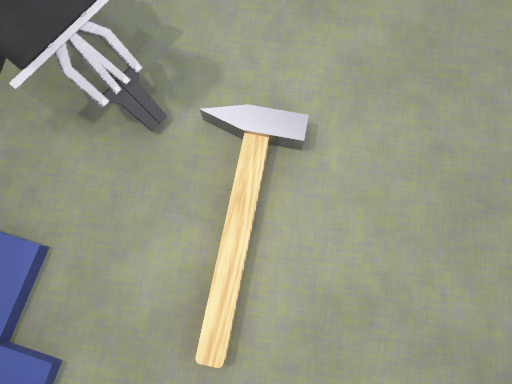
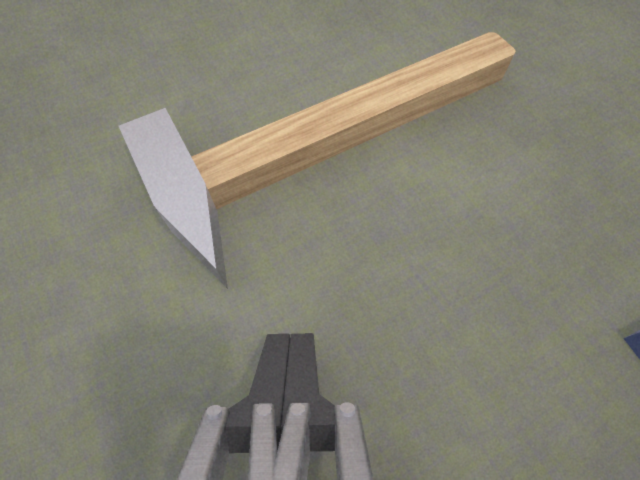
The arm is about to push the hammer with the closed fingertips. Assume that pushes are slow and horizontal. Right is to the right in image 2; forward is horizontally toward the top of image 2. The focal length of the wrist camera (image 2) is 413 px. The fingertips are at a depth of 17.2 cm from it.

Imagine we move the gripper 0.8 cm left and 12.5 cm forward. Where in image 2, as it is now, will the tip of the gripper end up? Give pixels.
[284, 118]

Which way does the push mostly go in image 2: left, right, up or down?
up

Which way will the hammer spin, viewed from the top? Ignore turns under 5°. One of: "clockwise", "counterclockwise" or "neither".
counterclockwise
